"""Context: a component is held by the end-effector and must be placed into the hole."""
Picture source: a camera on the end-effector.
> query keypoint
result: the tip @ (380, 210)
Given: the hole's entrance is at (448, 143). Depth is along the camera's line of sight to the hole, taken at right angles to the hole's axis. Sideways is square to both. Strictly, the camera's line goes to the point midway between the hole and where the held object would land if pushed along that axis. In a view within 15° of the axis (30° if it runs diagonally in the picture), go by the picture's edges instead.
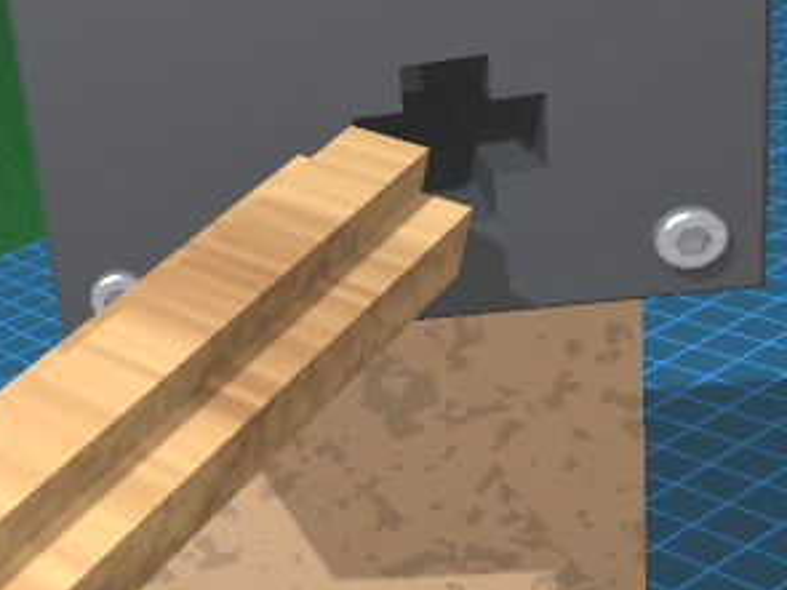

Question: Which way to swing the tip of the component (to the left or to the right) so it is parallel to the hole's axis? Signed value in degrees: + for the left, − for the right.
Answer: 33
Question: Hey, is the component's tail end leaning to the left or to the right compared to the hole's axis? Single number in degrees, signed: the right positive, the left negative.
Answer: -33
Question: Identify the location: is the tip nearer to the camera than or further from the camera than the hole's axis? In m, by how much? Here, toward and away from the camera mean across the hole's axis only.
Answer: Further, 0.0006 m
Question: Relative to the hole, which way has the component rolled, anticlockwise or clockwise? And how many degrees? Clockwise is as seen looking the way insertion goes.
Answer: Clockwise, 13 degrees
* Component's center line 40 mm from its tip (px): (78, 475)
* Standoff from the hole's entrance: 0.0058 m
